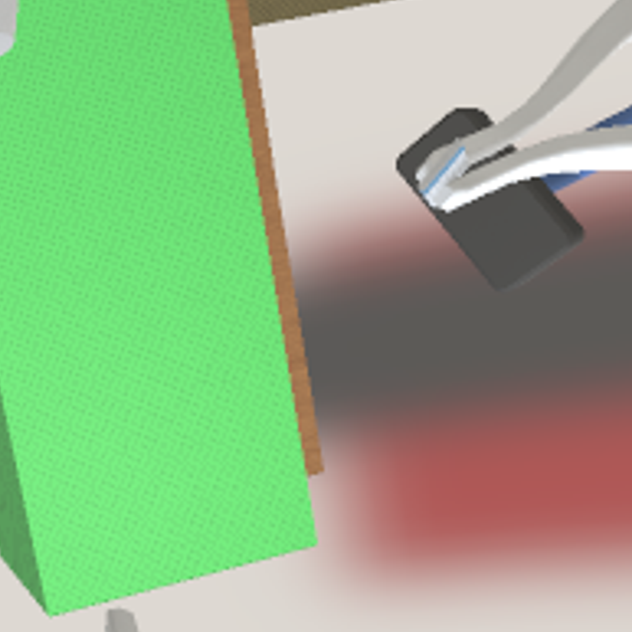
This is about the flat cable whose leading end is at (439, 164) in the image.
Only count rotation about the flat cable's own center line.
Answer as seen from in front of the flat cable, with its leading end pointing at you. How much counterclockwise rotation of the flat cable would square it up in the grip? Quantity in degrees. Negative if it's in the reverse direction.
-17
